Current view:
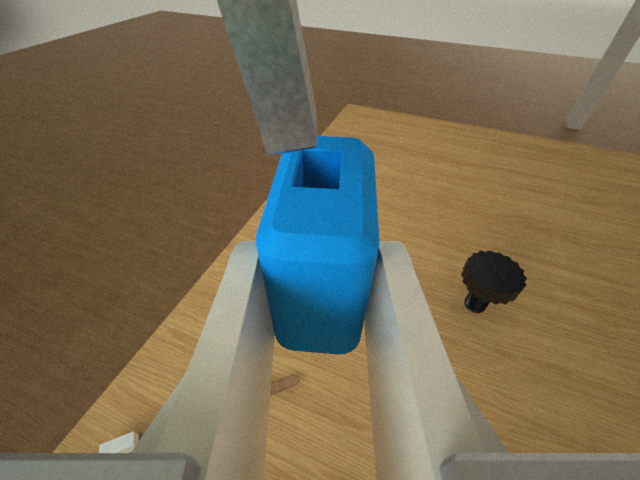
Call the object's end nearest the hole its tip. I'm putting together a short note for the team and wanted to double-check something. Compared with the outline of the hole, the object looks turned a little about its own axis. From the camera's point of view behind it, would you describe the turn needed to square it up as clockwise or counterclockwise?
Clockwise

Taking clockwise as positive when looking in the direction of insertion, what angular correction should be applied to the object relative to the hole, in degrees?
6.2°

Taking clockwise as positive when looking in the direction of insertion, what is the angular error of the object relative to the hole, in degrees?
-6.2°

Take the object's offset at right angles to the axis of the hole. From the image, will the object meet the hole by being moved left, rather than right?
No

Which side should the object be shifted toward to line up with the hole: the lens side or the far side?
the far side

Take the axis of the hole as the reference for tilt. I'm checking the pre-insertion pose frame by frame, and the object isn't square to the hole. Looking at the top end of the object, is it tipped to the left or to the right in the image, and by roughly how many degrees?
To the left, about 9.7°

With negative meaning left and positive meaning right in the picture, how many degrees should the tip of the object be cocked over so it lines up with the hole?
-9.7°
